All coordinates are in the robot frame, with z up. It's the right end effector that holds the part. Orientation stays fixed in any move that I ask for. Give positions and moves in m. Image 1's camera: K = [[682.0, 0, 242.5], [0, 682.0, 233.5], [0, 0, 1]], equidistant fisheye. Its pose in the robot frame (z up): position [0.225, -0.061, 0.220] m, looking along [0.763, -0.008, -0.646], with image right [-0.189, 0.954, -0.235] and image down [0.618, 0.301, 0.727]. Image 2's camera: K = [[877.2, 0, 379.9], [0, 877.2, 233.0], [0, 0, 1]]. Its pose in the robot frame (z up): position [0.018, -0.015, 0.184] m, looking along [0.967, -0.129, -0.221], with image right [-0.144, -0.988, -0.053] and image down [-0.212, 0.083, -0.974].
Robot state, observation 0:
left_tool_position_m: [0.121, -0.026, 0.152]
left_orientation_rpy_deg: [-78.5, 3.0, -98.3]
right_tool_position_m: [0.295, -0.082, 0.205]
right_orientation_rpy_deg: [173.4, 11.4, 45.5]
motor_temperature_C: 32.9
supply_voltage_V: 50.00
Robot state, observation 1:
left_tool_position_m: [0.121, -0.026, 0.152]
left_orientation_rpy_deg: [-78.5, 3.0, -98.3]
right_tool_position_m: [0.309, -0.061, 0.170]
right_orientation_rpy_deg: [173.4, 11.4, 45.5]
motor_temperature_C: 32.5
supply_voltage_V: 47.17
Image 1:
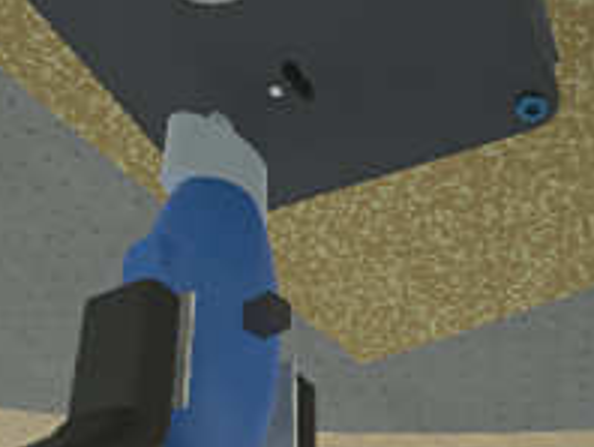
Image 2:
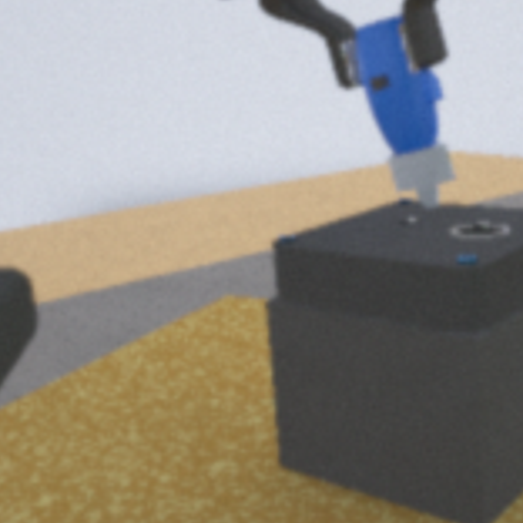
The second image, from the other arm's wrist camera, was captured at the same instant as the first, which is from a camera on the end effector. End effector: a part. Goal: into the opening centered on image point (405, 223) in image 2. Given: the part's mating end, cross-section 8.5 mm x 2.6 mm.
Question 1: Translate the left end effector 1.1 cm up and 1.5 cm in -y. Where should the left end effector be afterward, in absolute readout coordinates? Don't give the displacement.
[0.121, -0.041, 0.163]
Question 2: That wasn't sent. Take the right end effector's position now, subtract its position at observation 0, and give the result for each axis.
[0.014, 0.021, -0.035]
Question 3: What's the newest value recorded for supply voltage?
47.17 V
